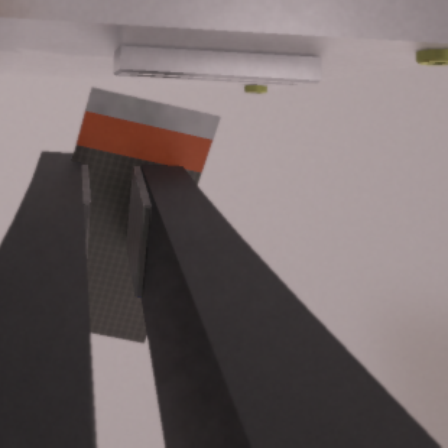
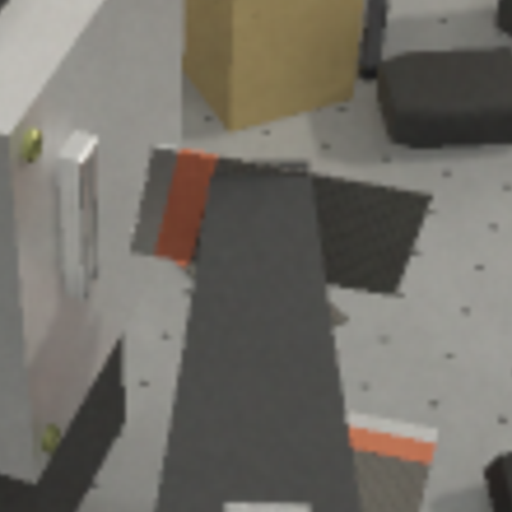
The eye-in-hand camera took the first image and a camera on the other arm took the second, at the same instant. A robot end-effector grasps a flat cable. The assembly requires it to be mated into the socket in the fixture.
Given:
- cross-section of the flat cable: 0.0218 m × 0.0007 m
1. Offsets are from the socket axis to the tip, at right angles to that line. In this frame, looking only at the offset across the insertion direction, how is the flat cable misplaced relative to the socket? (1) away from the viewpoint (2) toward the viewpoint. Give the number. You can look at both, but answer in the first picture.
1
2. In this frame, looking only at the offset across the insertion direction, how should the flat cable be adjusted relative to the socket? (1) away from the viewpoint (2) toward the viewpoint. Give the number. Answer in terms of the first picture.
2
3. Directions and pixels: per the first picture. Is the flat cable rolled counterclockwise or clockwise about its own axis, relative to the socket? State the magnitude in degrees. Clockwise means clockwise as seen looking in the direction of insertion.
clockwise, 3°
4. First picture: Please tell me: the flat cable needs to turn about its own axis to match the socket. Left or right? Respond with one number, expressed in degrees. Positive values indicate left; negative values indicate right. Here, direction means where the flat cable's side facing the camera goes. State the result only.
3
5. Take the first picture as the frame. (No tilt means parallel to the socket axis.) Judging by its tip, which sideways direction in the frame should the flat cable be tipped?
Left
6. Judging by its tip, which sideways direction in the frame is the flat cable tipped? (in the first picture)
Right
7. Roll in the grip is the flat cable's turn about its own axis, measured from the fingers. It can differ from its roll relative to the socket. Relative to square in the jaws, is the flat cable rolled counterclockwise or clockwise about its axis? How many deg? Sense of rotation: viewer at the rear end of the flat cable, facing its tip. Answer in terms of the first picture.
clockwise, 4°
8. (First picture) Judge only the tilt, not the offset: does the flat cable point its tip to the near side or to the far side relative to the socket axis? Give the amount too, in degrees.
near side, 16°
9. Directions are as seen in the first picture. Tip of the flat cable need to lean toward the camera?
No
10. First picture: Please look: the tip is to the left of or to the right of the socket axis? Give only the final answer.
left
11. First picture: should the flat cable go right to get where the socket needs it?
yes
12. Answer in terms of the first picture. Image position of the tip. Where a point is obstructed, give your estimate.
(156, 102)
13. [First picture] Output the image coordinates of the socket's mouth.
(213, 79)
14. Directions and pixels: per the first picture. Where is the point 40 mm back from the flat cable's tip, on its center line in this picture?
(93, 310)
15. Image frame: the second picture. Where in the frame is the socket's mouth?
(91, 221)
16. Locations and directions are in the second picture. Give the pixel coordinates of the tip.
(141, 199)
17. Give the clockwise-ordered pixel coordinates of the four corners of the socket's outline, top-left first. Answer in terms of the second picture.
(92, 157), (96, 273), (91, 280), (87, 164)
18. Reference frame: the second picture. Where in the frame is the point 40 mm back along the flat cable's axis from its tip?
(386, 242)
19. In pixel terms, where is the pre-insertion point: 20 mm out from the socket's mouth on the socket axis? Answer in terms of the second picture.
(216, 254)
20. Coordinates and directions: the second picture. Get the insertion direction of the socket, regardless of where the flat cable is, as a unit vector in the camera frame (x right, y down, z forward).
[-0.95, -0.27, 0.17]
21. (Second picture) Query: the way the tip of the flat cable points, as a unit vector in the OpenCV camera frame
[-0.97, -0.14, -0.18]
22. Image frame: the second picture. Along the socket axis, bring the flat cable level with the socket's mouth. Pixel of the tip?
(124, 195)
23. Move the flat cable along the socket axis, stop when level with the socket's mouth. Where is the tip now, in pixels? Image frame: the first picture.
(157, 84)
